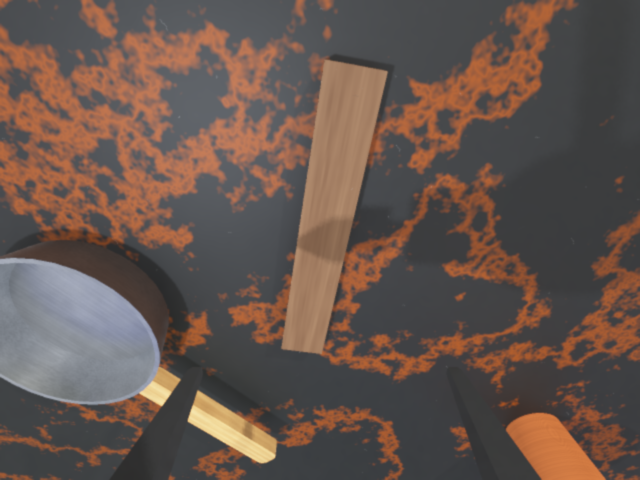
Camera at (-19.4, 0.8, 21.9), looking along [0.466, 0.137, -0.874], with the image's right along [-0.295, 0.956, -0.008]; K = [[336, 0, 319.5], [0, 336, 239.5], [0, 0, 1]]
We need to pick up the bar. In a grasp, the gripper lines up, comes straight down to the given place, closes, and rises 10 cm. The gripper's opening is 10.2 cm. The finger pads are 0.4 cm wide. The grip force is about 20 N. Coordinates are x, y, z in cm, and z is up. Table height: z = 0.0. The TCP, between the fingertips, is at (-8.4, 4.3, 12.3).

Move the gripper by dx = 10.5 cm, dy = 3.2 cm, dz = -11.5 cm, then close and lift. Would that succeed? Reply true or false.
false
